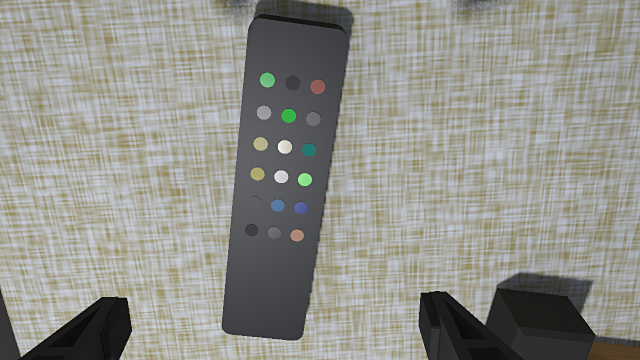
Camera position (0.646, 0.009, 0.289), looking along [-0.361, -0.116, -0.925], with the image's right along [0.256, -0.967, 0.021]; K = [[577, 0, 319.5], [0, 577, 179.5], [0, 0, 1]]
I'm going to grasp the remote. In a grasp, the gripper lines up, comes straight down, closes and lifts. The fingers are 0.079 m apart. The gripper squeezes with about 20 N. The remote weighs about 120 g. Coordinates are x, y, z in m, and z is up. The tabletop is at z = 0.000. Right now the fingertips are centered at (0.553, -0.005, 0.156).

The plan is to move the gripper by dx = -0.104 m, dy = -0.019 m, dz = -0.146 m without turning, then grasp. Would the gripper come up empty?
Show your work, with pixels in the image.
Open fingertips: (210, 316) and (347, 314)
Their height above the table: 0.010 m
Way in: clear.
The fingers overlap it by 0.008 m from their tips.
Width at the pads: 0.047 m
Once gripped, the pads press on it head-on.
Weight: about 120 g
Center of mass: (279, 190), 0.078 m horizontally from the middle of where it's gripped
The pads can hold that.
Answer: No
